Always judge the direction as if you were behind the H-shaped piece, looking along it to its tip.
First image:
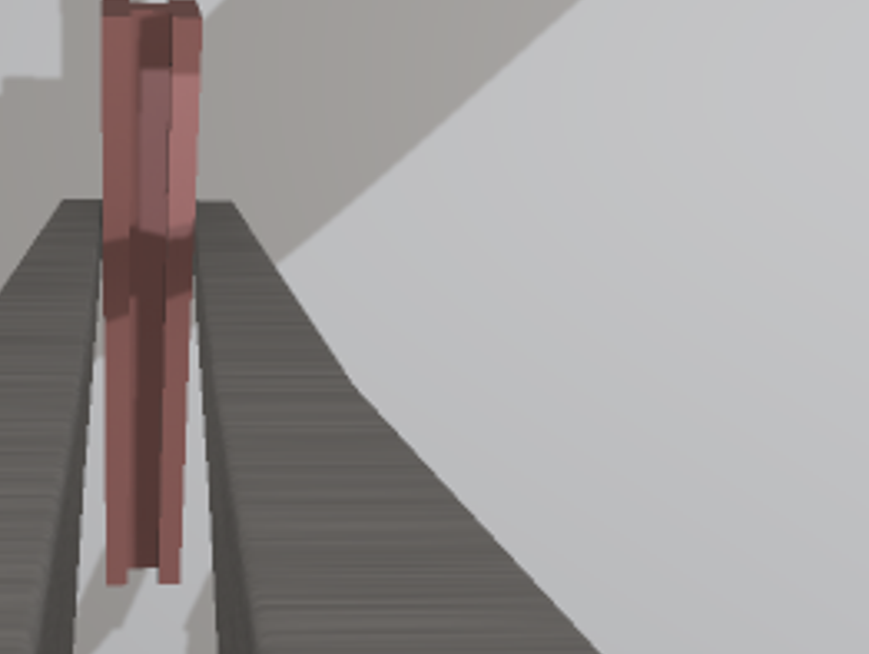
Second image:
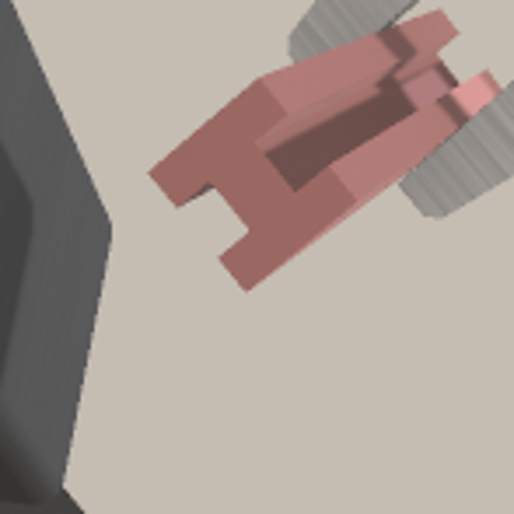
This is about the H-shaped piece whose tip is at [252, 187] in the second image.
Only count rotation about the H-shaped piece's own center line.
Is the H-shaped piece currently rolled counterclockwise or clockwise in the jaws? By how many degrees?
Counterclockwise, 2°
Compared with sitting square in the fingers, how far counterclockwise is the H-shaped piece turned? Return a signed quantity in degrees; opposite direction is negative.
2
